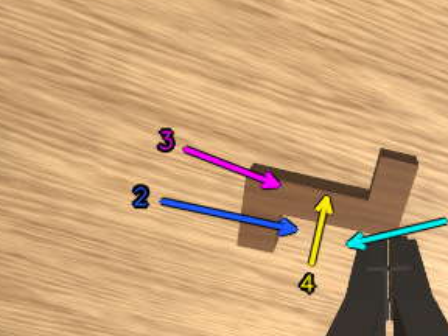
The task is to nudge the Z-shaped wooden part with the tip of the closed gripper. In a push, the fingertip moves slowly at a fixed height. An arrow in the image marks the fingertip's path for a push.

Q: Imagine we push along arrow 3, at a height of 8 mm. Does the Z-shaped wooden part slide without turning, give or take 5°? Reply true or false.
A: true
